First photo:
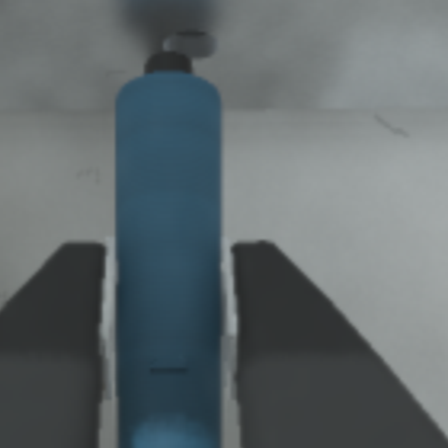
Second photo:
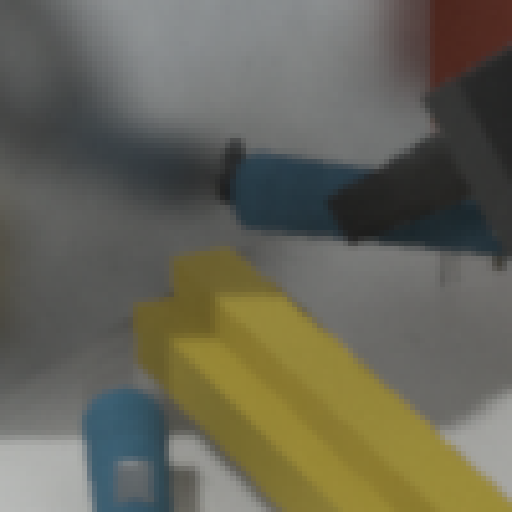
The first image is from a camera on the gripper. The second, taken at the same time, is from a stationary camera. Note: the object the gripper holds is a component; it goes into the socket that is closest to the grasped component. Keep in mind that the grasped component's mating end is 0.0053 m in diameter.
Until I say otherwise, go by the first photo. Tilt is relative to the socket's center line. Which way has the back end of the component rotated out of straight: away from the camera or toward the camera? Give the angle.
Toward the camera, 5°
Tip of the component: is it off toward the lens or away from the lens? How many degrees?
Away from the lens, 5°
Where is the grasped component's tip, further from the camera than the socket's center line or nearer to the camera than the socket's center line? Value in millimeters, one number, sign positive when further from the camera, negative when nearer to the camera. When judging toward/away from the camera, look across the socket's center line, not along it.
3.3
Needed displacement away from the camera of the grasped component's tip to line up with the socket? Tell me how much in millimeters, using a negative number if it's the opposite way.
-3.3
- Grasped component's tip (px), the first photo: (168, 64)
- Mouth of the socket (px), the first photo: (191, 45)
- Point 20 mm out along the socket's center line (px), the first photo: (194, 216)
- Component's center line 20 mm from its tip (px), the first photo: (168, 226)
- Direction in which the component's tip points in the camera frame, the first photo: [0.00, -0.75, 0.66]
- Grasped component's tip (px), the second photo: (226, 186)
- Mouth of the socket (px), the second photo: (233, 158)
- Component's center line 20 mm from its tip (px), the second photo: (343, 202)
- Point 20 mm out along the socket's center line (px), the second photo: (351, 184)
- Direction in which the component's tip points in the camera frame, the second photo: [-0.82, -0.16, 0.55]
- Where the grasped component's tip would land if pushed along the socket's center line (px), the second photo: (224, 186)
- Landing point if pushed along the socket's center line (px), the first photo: (168, 61)
